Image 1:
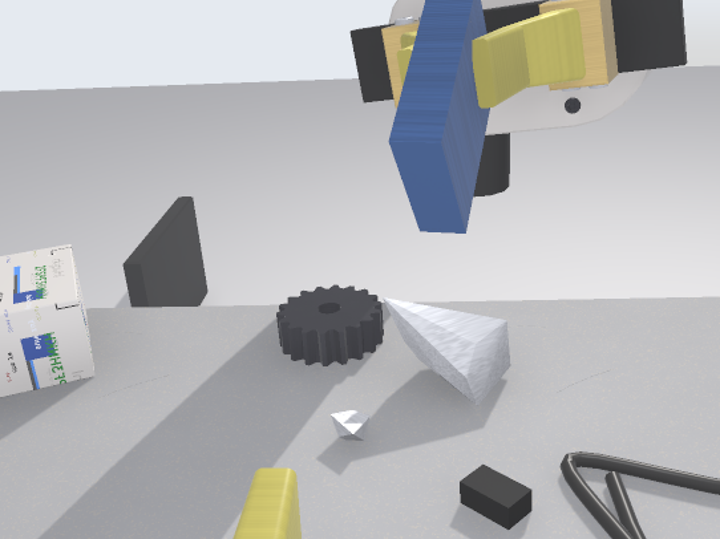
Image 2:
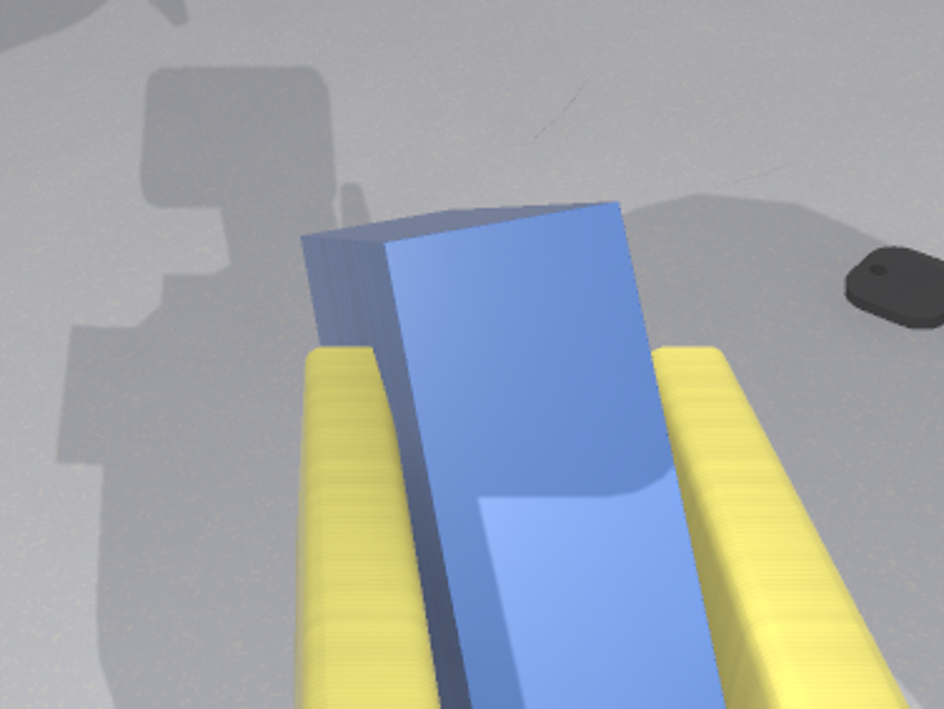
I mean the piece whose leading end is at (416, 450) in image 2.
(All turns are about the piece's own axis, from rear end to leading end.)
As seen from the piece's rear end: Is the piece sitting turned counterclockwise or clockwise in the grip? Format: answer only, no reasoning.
Counterclockwise
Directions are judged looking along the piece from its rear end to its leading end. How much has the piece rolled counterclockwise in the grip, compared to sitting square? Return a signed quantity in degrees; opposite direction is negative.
10
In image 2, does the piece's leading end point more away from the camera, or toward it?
Away
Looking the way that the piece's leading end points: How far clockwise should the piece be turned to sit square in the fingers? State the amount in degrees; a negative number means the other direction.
10
